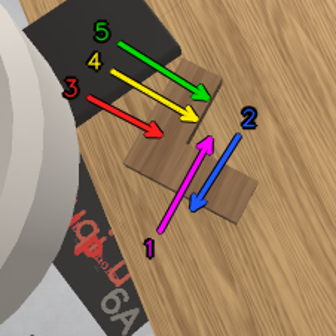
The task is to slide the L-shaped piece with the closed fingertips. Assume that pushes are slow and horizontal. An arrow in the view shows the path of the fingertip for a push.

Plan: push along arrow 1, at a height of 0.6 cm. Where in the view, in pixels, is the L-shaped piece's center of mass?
[188, 146]

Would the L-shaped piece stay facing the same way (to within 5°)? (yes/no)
no
